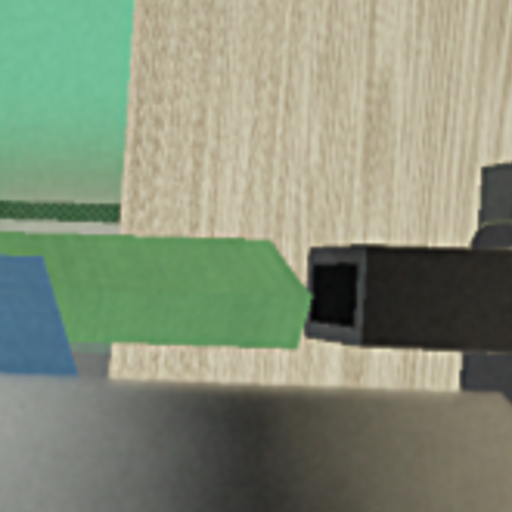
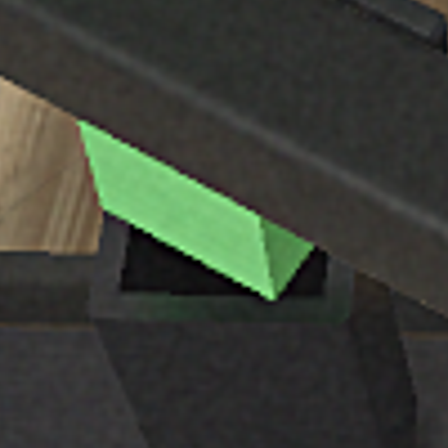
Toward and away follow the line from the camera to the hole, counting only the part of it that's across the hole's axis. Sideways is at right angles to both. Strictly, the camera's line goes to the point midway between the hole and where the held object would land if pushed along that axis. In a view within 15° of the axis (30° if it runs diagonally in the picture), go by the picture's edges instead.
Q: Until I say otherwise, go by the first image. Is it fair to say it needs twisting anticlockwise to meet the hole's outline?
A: Yes
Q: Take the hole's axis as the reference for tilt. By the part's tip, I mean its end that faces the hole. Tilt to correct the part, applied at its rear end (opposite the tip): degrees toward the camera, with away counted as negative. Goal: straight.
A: -3.9°
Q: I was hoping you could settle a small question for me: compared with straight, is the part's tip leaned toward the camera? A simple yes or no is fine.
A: No
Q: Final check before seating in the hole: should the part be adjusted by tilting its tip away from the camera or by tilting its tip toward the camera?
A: It should be adjusted by tilting its tip 3.9° toward the camera.
